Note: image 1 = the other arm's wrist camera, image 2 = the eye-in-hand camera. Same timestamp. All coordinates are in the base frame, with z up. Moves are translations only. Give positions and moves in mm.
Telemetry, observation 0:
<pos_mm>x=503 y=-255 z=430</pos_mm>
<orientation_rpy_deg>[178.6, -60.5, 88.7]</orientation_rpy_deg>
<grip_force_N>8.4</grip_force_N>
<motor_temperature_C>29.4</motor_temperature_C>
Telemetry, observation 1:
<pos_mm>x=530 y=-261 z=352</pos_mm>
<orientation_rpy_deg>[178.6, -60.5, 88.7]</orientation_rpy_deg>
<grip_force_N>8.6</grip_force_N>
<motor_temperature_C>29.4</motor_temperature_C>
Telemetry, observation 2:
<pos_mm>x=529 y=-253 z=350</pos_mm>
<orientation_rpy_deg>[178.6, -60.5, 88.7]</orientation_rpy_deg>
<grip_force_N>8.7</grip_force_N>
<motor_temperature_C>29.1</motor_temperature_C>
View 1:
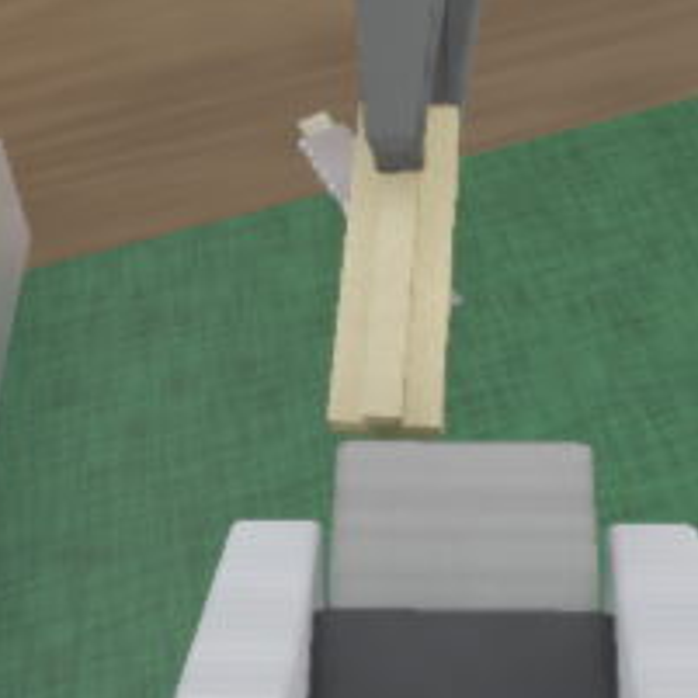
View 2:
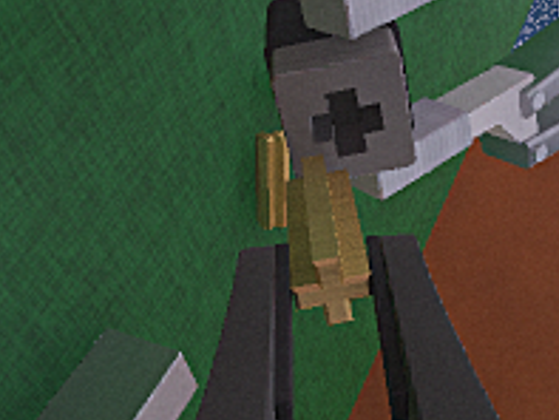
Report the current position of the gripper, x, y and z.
x=529 y=-253 z=350
